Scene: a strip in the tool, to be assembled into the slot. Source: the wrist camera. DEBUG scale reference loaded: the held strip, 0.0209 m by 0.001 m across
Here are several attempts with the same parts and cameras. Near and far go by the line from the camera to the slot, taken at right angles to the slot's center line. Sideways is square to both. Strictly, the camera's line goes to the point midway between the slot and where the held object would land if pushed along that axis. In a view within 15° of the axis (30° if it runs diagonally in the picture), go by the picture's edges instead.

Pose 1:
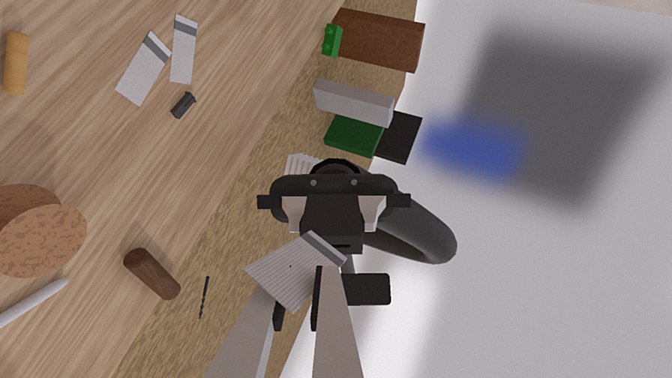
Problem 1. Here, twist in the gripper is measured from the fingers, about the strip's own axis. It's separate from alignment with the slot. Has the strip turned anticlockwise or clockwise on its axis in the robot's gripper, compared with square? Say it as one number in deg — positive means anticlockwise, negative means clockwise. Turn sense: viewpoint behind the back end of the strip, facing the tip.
-31.7
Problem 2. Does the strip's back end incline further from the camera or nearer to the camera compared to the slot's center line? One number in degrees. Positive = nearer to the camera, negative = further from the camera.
+15.2

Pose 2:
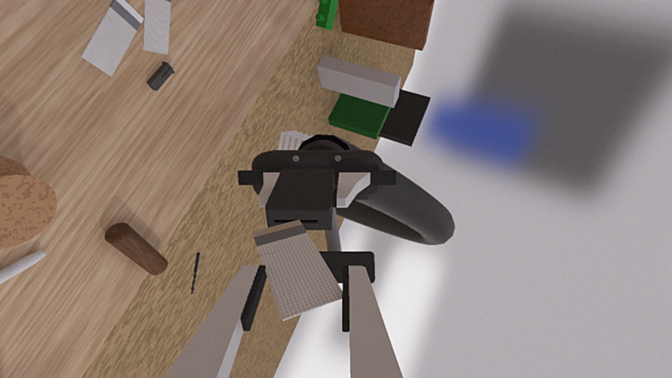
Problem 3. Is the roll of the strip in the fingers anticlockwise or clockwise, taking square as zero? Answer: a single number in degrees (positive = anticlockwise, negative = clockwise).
-0.4

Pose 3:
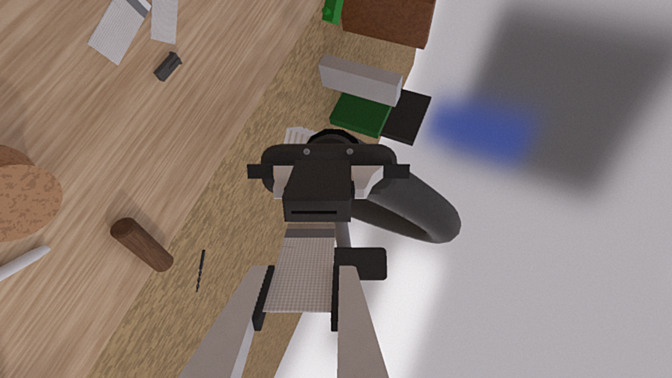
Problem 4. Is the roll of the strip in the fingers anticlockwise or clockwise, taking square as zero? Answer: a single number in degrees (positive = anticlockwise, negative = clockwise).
0.0
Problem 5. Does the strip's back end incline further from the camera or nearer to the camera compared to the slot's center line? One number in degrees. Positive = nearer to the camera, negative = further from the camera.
0.0

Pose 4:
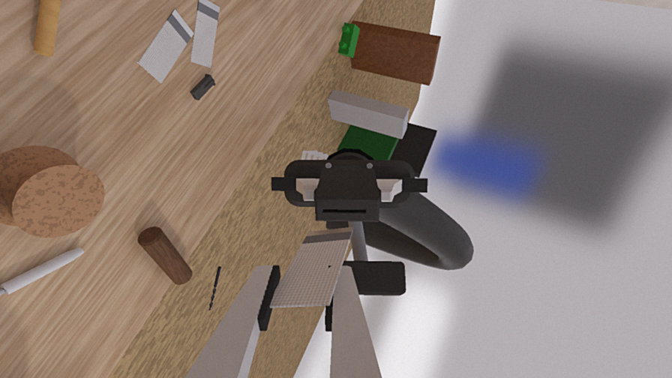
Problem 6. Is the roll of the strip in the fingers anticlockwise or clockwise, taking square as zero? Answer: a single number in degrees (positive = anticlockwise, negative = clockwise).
+12.9
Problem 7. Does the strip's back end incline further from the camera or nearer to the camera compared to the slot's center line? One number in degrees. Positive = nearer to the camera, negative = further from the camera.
-1.0

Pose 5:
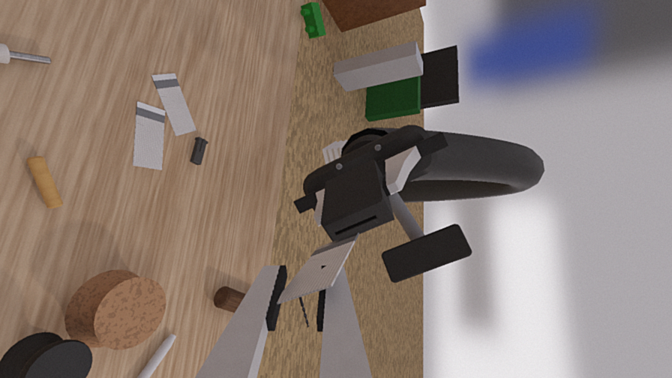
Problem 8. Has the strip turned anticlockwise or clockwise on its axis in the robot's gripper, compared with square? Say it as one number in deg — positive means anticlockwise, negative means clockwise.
+25.2
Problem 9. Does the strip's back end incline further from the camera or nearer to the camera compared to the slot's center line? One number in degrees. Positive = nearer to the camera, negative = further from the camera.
+16.8

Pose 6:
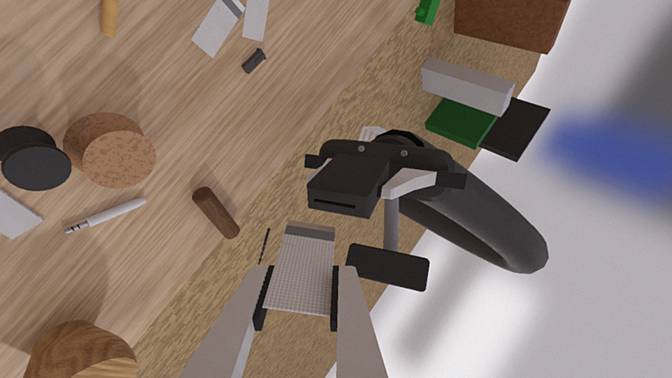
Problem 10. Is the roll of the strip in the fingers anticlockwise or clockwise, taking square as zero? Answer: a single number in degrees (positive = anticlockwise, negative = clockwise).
-10.9

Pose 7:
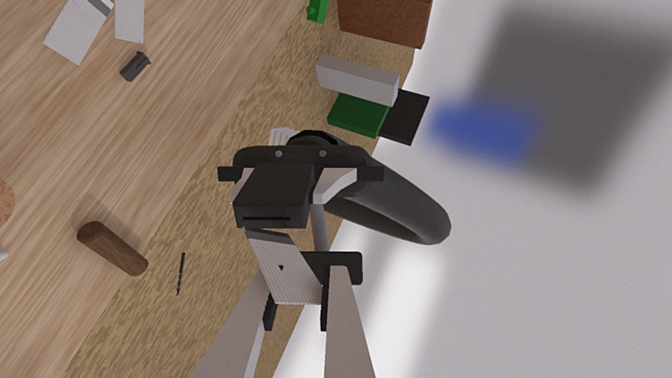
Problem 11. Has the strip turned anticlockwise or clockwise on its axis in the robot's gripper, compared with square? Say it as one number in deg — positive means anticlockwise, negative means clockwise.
-27.6
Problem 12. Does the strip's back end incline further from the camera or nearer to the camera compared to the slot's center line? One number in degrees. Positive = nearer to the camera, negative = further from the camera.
+14.9

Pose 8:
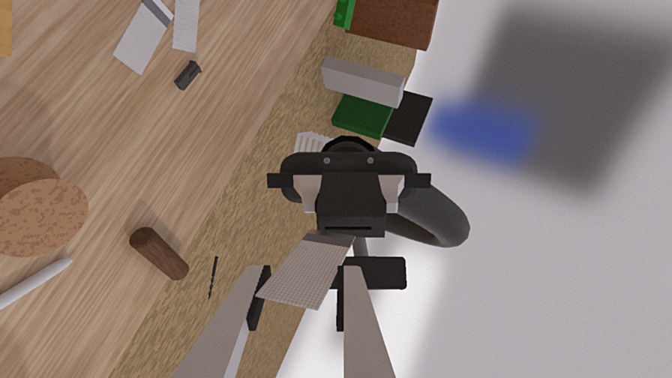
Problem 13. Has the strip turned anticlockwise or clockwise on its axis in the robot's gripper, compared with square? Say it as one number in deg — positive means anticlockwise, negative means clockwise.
-1.1
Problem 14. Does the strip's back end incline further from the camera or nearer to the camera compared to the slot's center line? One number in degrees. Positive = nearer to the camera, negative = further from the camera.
+8.0
